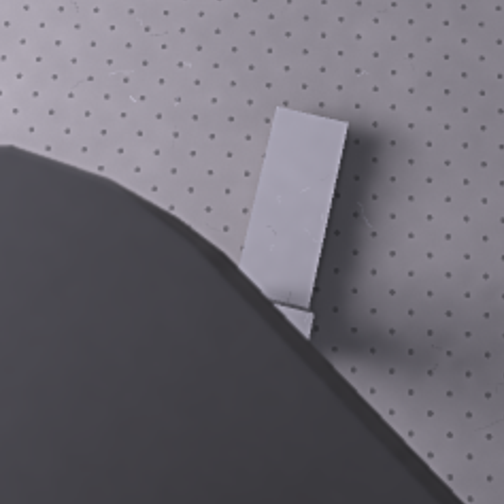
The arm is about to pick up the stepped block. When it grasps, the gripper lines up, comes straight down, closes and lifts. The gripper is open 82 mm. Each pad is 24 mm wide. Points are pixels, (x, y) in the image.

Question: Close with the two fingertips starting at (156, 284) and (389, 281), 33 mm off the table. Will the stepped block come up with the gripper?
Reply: Yes.
